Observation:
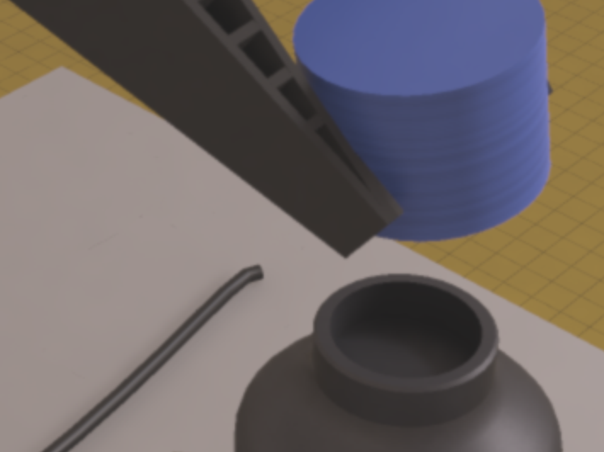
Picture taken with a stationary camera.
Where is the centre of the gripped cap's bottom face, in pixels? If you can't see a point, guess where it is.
(429, 169)

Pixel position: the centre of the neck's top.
(405, 328)

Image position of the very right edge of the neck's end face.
(495, 335)

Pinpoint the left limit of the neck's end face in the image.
(316, 320)

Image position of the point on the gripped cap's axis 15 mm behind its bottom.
(423, 98)

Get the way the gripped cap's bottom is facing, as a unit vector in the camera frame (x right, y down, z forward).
[0.14, 0.79, 0.60]

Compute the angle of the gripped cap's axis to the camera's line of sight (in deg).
54

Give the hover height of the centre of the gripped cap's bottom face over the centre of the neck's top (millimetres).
40

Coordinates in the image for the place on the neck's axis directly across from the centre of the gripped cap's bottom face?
(419, 155)

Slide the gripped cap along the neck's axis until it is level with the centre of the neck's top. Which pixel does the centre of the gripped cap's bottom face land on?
(415, 342)

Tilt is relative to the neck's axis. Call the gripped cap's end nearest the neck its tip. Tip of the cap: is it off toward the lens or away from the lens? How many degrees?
Away from the lens, 2°

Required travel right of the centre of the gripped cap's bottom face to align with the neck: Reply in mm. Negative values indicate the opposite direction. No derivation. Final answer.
-2

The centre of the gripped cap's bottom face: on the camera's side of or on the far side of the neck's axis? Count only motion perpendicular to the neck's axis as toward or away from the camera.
Camera's side

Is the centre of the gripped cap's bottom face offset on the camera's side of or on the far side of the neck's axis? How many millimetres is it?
4 mm to the camera's side
